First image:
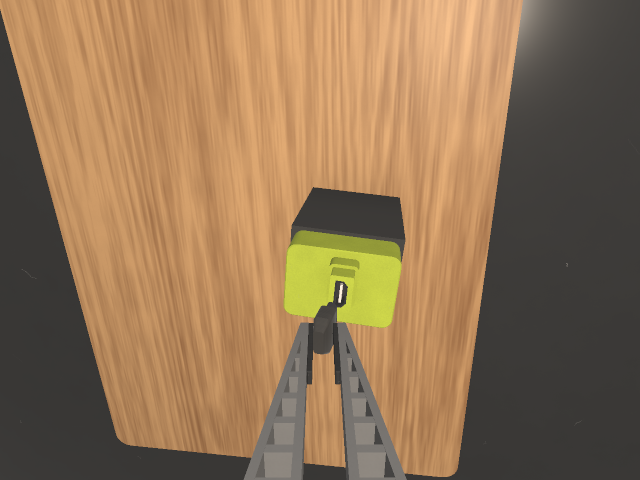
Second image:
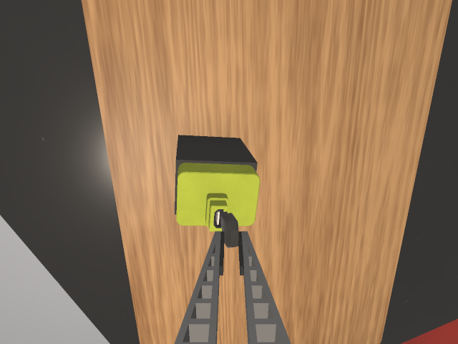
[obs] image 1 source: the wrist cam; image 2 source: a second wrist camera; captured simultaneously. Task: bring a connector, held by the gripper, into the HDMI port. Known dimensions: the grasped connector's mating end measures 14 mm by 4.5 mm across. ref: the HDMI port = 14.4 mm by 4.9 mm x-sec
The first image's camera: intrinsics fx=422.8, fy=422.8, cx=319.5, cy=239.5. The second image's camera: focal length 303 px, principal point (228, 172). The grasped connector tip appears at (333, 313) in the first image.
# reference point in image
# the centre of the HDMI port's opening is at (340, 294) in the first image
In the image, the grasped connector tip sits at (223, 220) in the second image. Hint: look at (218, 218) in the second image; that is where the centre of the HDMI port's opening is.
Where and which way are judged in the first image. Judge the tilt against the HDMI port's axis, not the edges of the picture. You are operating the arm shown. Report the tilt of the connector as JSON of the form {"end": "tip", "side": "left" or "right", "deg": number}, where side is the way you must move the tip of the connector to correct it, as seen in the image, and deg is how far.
{"end": "tip", "side": "left", "deg": 9}
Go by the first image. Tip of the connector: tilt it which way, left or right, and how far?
9° to the left
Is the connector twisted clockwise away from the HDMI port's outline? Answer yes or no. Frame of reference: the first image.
No
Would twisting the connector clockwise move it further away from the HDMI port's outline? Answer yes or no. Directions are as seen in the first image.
No
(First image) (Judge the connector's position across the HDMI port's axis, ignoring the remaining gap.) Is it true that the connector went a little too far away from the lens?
Yes
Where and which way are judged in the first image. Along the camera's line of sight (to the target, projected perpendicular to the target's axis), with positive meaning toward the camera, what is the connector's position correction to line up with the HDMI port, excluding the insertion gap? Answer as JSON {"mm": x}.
{"mm": 5.4}
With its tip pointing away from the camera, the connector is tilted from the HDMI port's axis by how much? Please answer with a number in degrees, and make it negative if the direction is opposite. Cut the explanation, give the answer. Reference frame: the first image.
-3
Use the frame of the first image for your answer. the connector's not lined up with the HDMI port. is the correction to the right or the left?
to the right
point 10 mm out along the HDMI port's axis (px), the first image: (338, 303)
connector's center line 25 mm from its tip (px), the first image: (319, 341)
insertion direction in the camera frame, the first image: [0.13, -0.38, 0.92]
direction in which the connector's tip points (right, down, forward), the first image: [0.29, -0.38, 0.88]
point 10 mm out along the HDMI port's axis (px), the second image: (219, 225)
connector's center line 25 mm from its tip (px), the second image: (234, 237)
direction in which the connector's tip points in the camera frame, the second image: [-0.29, -0.31, 0.90]
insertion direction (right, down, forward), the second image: [-0.13, -0.34, 0.93]
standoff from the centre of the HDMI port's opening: 11.6 mm
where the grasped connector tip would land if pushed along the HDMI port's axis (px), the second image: (221, 212)
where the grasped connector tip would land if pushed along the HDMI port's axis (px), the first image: (335, 302)
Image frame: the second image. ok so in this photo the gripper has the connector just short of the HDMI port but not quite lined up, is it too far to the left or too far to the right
too far to the right
